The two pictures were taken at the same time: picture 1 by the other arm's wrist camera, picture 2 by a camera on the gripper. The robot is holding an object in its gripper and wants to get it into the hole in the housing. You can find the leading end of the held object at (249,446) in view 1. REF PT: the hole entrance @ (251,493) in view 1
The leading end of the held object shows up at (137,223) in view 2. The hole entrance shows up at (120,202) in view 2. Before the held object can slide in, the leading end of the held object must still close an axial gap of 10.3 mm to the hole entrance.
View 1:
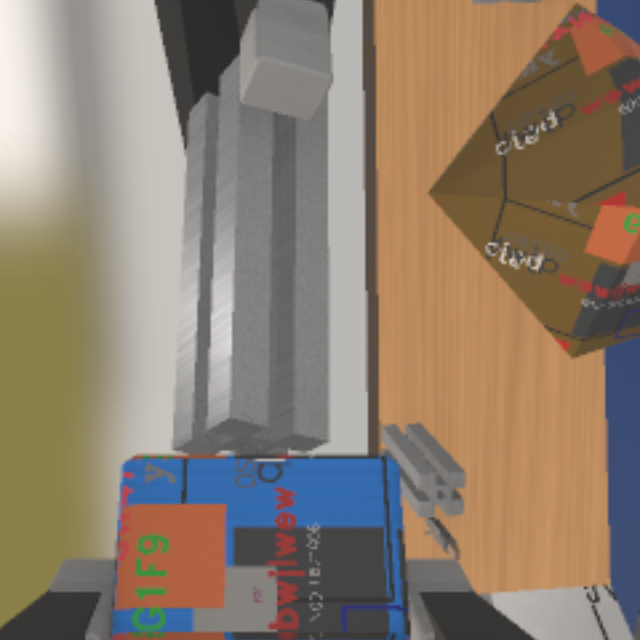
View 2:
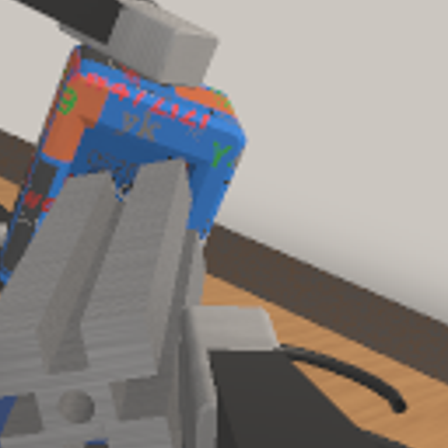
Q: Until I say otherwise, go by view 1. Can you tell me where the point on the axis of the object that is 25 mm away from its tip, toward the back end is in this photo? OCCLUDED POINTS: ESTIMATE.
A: (252,317)

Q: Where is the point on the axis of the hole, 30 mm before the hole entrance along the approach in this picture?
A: (252,342)

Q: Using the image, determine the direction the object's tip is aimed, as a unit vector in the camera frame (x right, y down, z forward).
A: [-0.02, 0.95, -0.31]

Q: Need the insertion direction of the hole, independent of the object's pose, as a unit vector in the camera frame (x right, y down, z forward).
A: [0.00, 0.90, -0.43]

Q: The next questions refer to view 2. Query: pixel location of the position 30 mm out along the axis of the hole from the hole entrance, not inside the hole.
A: (124,261)

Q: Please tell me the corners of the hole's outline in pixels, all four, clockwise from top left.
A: (85,129), (197,168), (154,272), (44,234)

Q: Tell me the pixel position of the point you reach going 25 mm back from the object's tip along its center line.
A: (121,271)

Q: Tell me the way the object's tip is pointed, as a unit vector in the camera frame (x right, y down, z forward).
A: [0.13, -0.29, 0.95]

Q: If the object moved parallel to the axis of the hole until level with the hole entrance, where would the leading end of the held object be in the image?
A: (135,204)

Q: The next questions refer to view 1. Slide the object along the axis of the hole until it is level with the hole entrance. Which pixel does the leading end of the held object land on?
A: (249,500)

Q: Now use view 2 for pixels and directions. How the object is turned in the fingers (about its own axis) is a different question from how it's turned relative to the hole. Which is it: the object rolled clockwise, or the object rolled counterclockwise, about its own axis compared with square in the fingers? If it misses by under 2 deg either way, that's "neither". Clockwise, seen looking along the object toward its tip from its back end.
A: Counterclockwise

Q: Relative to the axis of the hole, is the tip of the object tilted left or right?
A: Right

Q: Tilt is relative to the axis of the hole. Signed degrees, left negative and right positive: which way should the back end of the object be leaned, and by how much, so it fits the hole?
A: +7°

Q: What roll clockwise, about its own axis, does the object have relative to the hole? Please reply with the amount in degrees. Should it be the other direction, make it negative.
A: -33

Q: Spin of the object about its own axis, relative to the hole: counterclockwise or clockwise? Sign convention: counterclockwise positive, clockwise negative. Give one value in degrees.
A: 33

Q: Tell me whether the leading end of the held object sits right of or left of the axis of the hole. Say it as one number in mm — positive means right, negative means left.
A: 2.6

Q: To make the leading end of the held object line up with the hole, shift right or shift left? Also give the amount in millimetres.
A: 2.6 mm left

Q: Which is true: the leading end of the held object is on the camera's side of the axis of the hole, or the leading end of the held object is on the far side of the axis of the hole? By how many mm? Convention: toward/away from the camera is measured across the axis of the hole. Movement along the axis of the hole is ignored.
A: 0.7 mm to the far side

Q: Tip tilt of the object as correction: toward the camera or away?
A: As correction, the tip should be tilted 2° toward the camera.

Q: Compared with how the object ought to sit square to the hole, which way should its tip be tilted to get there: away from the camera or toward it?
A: Toward it
